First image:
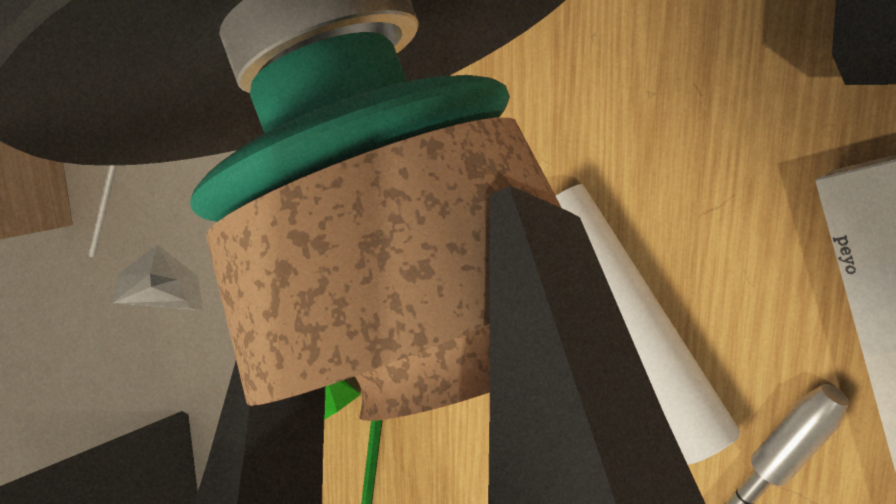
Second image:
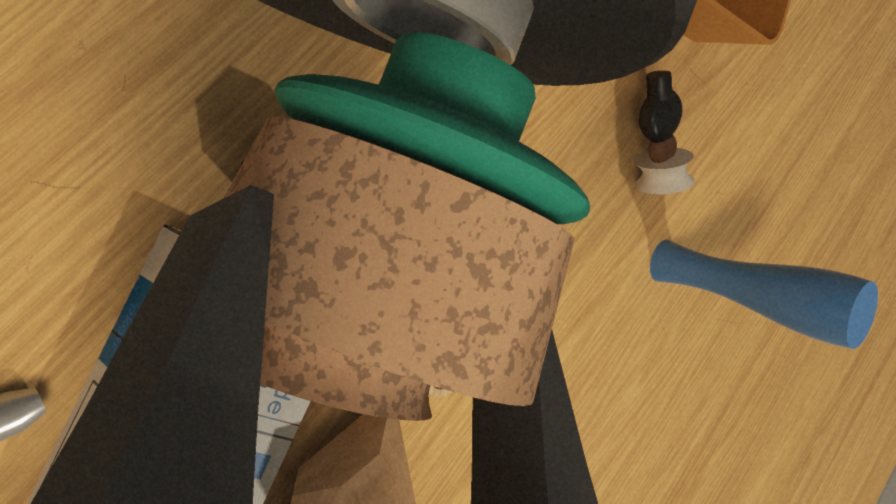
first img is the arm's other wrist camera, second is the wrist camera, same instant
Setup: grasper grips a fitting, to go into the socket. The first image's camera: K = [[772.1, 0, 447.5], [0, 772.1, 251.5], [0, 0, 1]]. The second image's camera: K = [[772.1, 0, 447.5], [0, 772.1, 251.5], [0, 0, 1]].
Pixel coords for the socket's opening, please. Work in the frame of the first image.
(330, 58)

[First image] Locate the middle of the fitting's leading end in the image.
(320, 65)

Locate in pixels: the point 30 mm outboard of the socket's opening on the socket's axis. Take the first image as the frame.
(390, 219)

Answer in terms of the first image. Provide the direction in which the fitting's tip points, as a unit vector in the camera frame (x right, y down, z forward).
[-0.36, -0.93, 0.01]

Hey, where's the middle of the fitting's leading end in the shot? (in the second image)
(467, 65)

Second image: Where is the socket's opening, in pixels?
(419, 27)

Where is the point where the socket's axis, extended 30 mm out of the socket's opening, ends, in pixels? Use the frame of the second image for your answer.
(354, 198)

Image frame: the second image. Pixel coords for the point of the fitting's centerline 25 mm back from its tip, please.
(411, 210)

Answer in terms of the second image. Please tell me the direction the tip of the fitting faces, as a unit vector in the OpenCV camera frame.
[0.36, -0.93, 0.02]

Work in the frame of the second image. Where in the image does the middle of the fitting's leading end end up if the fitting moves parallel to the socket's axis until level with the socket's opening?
(475, 45)

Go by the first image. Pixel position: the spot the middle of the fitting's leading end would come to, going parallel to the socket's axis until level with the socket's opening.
(312, 44)

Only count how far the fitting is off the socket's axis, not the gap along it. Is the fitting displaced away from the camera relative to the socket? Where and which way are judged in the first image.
No

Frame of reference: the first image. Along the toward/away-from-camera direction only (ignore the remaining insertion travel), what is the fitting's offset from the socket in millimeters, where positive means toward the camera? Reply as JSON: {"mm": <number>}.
{"mm": 10}

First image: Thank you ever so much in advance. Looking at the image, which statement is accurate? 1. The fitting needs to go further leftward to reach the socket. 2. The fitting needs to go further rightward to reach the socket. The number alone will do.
2

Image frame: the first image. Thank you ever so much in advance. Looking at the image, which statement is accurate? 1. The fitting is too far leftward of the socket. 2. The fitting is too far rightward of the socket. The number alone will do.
1

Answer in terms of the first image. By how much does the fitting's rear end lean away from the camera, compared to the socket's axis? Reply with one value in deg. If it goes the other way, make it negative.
0.6

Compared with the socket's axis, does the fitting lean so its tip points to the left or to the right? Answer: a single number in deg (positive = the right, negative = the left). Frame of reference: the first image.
-0.7

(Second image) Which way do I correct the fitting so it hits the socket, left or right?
left
